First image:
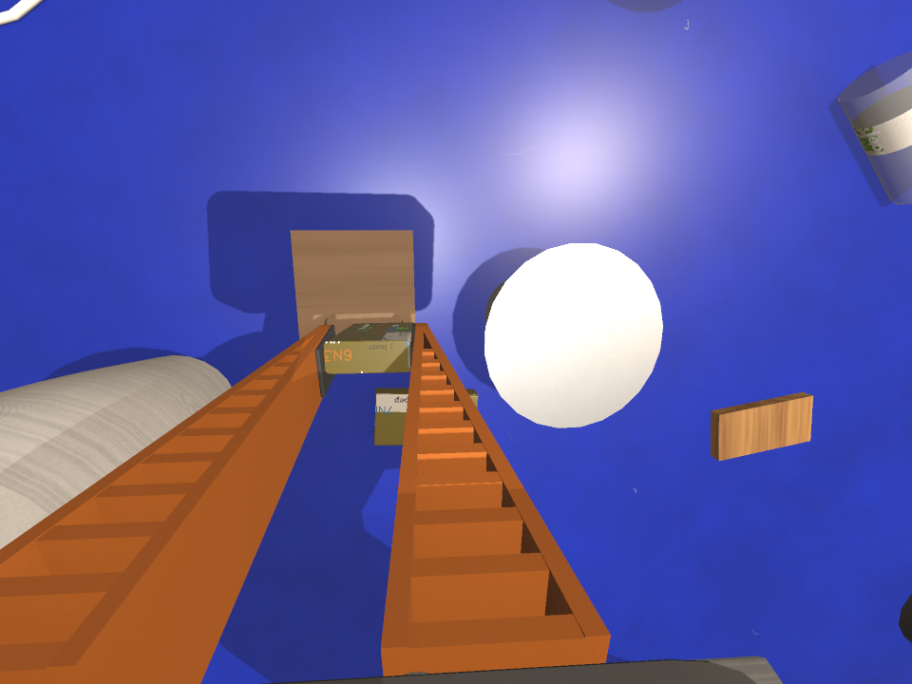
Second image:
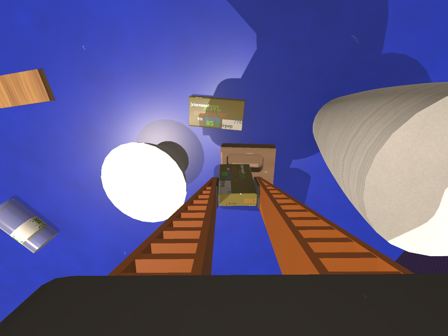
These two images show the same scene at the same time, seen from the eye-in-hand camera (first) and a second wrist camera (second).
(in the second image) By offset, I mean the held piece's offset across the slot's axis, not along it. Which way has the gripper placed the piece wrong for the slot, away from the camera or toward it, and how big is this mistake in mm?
Away from the camera, 2.3 mm.
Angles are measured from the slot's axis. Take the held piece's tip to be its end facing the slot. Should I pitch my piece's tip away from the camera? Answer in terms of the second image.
Yes.
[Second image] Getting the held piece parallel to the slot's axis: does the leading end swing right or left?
Right
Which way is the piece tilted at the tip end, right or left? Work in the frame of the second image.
Left
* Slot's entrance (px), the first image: (364,333)
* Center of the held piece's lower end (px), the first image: (384,334)
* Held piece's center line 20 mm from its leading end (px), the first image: (378,342)
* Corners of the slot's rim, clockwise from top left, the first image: (322,314), (402,312), (403,351), (325,355)
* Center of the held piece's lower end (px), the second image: (234,169)
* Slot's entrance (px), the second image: (244,162)
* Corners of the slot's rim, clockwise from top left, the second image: (226,153), (263,154), (262,172), (226,171)
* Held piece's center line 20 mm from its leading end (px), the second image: (235,180)
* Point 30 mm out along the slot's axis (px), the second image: (243,176)
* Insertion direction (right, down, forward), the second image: [0.11, -0.37, 0.92]
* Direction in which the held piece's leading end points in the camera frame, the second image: [0.00, -0.42, 0.91]
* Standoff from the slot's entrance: 11.8 mm
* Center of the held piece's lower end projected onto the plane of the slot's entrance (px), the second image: (235,164)
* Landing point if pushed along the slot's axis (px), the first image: (384,329)
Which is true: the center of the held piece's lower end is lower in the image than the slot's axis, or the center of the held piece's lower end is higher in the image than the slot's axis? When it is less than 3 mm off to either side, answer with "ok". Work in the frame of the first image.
ok
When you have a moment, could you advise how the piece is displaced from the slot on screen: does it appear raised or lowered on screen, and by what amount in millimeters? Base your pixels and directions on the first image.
Raised, 1.6 mm
